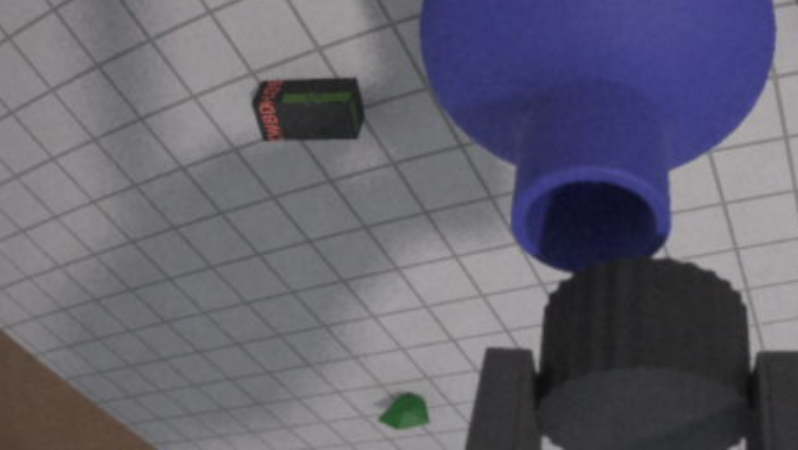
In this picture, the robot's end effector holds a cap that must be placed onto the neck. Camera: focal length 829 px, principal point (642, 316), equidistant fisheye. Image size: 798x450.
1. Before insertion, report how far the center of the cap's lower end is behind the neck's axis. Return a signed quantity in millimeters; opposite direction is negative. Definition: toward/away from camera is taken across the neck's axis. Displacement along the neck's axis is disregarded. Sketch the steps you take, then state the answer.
Leading end at (645, 319), neck at (590, 227)
Gap along the axis ≈ 8.0 mm
Pushed straight on, it lands at (644, 278)
Its miss has a component of 51.1 px away from the viewer
Scale that way ≈ 4.25 px/mm
Offset = 51.1 / 4.25 = 12.0 mm
Answer: +12.0
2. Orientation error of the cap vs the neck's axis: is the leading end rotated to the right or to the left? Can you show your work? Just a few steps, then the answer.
Leading end at (645, 319)
10 mm back along its center line: (645, 376)
If it were straight, that would be at (647, 376)
The difference has a component of 1.9 px to the left
At about 6.9 px/mm, that's 1.9 / 6.9 = 0.3 mm
Its back end leans asin(0.3 / 10) = 2° that way, so its leading end points to the right
Answer: Right
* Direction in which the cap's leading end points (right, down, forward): [0.01, -0.82, 0.57]
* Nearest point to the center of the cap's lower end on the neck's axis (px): (589, 270)
